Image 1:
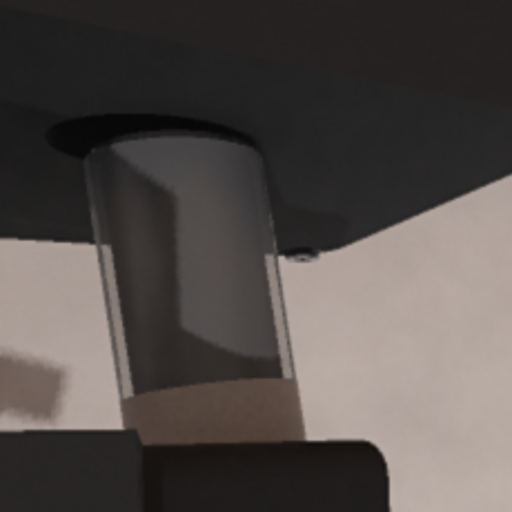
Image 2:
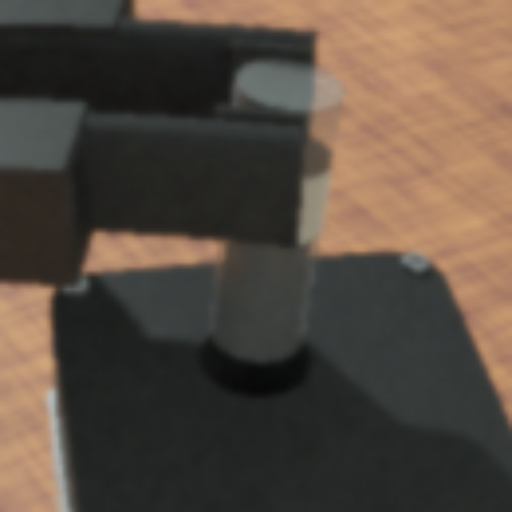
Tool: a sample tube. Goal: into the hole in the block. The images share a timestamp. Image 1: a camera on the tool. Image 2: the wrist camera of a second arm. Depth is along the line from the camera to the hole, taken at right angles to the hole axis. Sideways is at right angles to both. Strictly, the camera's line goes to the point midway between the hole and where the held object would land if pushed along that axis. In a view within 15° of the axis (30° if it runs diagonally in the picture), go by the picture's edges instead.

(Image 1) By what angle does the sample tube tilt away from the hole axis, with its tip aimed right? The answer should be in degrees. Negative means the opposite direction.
-4

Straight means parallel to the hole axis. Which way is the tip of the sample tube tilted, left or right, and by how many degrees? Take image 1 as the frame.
Left, 4 degrees

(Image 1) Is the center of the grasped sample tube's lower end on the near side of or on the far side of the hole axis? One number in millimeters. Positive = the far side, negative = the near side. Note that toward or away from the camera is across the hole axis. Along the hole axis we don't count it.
-4

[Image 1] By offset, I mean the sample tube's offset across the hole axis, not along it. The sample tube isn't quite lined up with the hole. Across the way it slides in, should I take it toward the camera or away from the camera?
away

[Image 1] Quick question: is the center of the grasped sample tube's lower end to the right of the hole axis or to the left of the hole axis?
right

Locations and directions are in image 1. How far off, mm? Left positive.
-2 mm

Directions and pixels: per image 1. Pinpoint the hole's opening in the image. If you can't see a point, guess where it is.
x=155, y=144

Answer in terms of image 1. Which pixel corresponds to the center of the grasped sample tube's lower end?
x=175, y=154

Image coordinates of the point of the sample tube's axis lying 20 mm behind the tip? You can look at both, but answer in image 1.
x=202, y=330

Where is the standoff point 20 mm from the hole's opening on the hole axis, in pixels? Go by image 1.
x=168, y=318

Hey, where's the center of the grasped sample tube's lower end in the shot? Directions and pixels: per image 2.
x=255, y=335

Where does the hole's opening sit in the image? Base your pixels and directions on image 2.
x=255, y=358

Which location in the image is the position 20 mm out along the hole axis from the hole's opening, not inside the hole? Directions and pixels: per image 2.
x=262, y=275

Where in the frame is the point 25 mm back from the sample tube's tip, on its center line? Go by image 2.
x=271, y=226

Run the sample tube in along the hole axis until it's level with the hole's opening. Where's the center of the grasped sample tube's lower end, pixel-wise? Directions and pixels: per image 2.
x=255, y=343

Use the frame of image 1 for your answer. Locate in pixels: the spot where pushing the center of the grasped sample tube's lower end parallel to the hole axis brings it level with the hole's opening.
x=173, y=135
